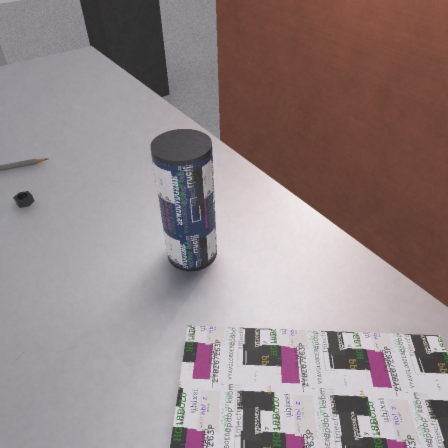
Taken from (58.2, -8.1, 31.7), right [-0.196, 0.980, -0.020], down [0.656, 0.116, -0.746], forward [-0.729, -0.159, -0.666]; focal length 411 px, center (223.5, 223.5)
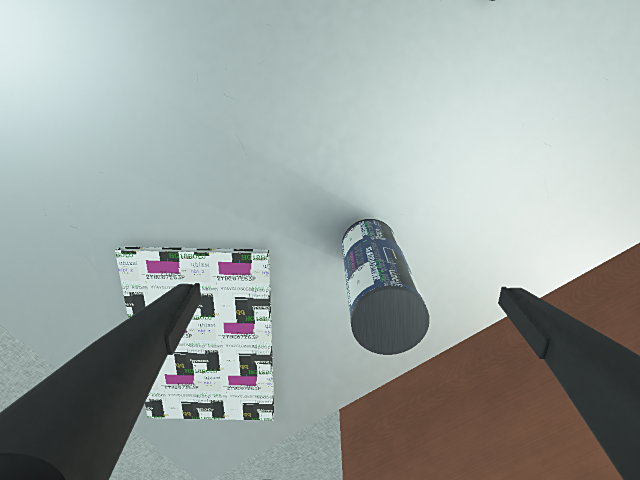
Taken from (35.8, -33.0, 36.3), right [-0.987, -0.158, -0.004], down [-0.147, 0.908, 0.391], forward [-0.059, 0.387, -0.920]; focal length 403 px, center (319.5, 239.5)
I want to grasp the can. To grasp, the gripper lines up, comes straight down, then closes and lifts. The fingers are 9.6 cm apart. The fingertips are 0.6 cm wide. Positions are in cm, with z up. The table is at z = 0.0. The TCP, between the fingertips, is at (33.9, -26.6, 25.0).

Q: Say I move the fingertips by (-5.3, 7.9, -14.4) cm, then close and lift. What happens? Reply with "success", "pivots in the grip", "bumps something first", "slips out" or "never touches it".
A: success

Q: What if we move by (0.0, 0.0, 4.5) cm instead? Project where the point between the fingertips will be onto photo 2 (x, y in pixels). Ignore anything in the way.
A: (363, 396)

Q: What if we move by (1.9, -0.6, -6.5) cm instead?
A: (302, 204)
